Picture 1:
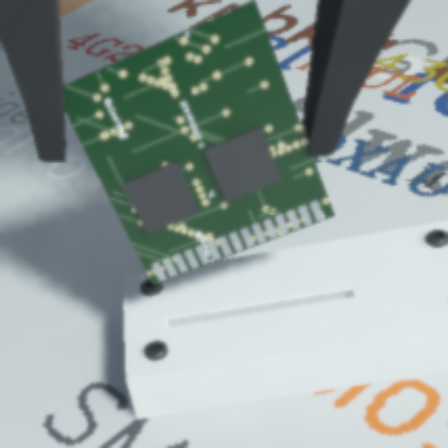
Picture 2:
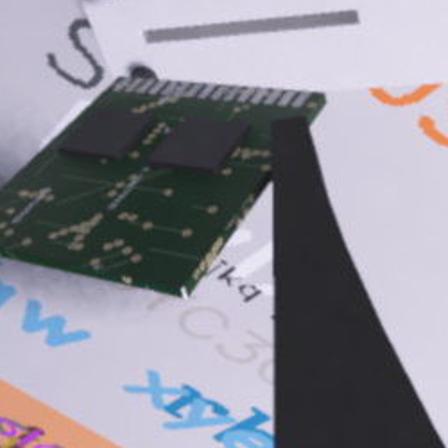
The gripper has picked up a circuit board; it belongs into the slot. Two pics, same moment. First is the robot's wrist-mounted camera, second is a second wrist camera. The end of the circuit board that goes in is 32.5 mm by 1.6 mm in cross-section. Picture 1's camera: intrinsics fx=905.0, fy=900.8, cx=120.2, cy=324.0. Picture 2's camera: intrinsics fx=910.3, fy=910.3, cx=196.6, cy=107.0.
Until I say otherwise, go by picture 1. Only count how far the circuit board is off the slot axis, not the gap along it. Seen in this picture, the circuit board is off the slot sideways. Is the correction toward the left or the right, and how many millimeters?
Toward the right, 1.4 mm
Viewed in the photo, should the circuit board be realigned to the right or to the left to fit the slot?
Right
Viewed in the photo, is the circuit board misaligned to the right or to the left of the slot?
Left
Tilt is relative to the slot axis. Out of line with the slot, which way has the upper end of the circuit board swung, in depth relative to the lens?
Away from the lens
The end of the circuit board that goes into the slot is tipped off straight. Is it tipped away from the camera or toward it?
toward
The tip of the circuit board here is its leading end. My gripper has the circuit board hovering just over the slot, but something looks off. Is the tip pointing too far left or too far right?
Too far right.
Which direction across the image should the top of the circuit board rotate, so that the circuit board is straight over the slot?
Right
